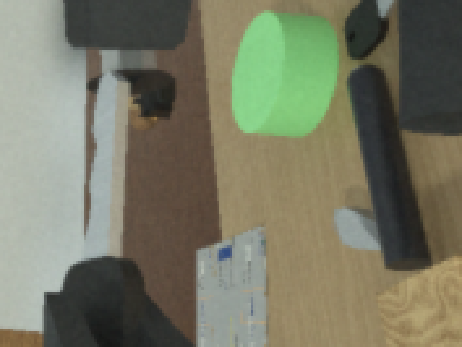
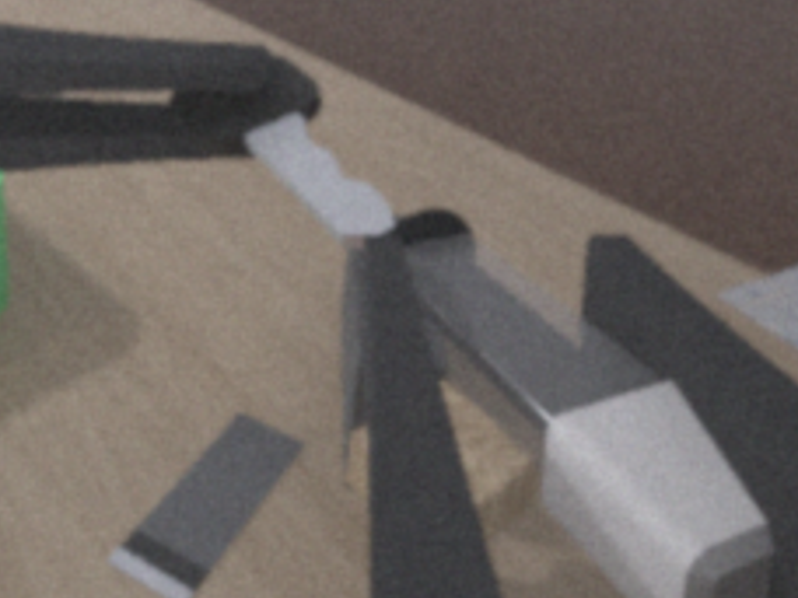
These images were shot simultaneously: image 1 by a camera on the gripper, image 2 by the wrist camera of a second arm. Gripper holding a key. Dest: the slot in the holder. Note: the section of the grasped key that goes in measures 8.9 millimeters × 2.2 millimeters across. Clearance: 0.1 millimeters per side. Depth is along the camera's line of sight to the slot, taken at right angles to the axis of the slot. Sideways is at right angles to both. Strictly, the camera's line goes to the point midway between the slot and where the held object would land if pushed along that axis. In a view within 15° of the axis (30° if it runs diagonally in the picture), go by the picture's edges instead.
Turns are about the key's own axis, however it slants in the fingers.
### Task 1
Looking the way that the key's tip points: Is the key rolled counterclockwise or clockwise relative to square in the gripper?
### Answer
clockwise

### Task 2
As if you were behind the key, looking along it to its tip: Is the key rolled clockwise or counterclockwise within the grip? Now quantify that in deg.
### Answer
clockwise, 15 degrees

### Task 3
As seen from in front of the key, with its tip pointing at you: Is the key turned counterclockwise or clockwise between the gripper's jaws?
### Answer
counterclockwise
